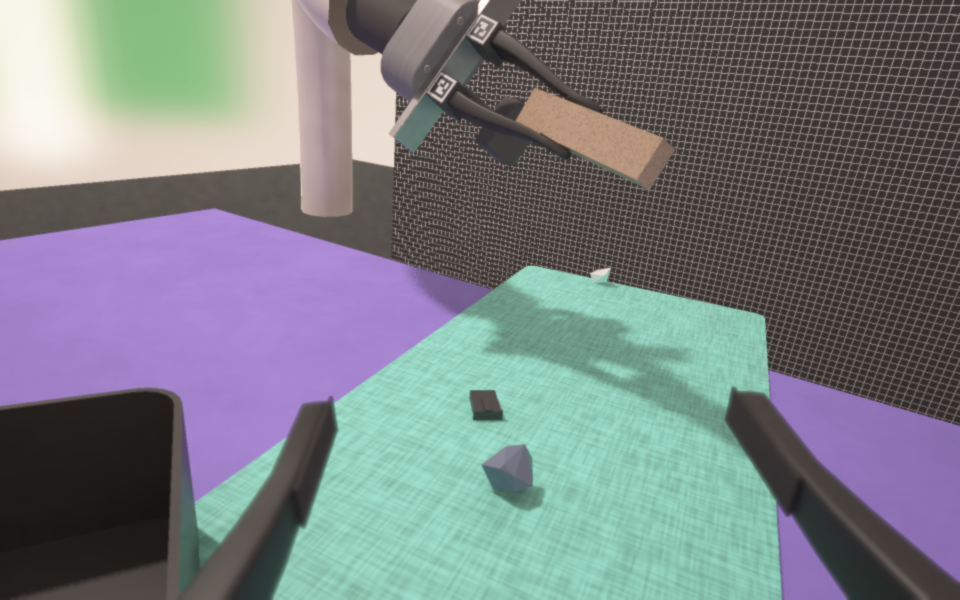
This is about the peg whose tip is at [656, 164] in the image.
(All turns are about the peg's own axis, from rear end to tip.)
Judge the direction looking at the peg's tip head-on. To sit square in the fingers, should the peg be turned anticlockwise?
no
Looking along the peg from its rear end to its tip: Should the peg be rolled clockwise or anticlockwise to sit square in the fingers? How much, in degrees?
anticlockwise, 7.2°
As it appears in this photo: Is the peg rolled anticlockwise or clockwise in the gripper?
anticlockwise
